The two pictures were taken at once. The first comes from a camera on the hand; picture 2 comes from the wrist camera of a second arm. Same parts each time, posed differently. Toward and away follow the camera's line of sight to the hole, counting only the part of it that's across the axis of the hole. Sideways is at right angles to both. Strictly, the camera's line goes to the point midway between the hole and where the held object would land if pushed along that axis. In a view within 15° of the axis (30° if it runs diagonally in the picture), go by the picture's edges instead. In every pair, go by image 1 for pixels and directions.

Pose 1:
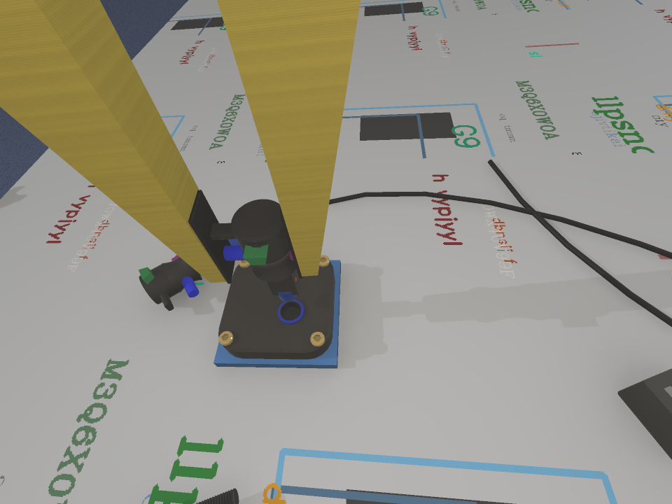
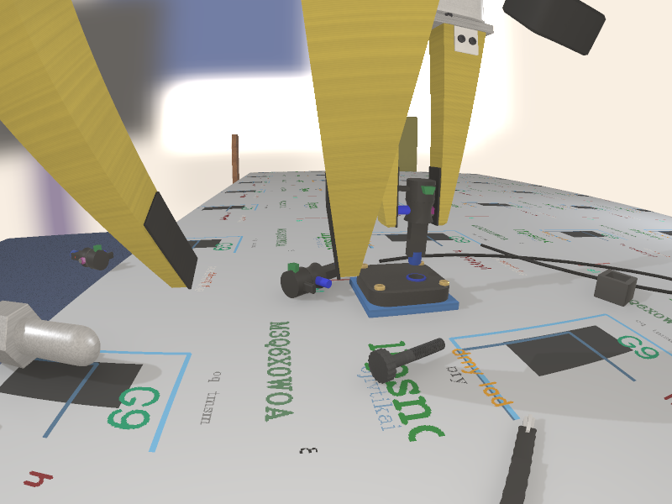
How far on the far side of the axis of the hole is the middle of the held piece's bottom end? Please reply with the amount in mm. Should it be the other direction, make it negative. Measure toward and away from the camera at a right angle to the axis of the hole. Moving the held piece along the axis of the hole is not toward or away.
4.0
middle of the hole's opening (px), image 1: (290,310)

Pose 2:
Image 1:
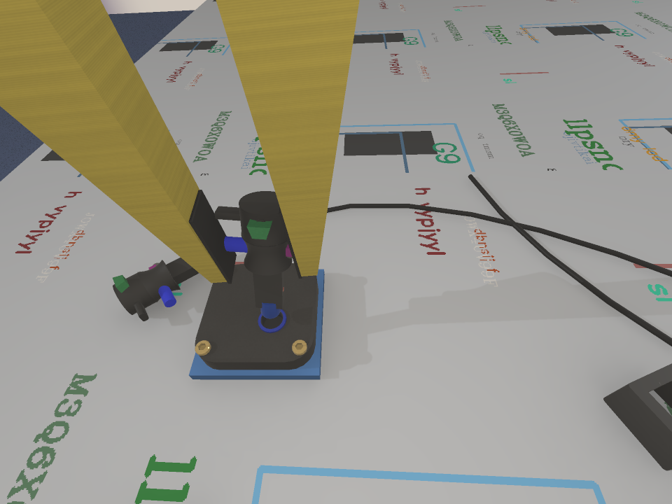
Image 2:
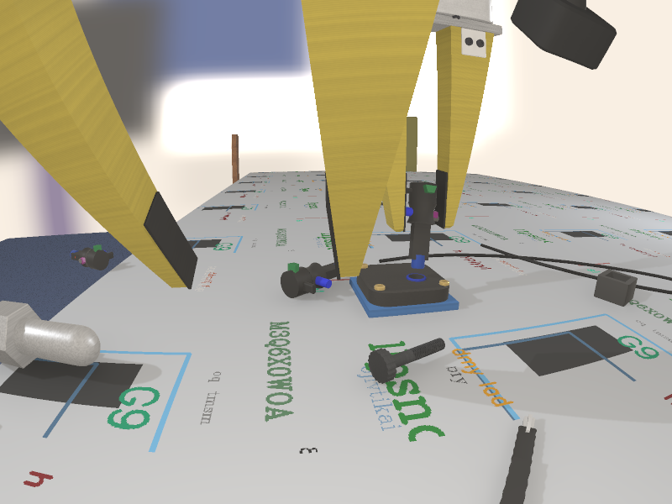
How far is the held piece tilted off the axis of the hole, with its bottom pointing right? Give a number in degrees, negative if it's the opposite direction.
-12.0
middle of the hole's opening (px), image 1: (271,318)

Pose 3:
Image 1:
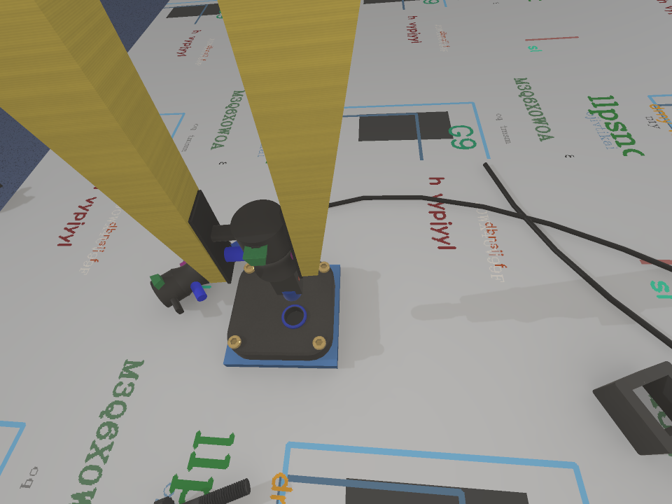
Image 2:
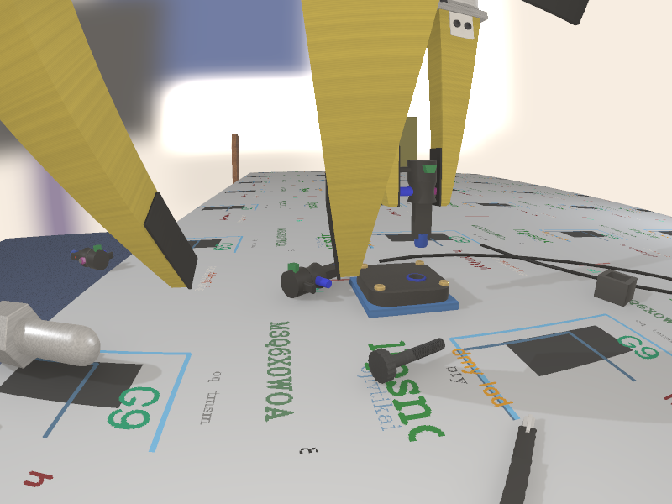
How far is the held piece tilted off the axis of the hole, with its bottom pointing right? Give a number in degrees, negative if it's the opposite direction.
1.7
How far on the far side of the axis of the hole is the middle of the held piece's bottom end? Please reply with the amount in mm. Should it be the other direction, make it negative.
1.1
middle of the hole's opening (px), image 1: (293,315)
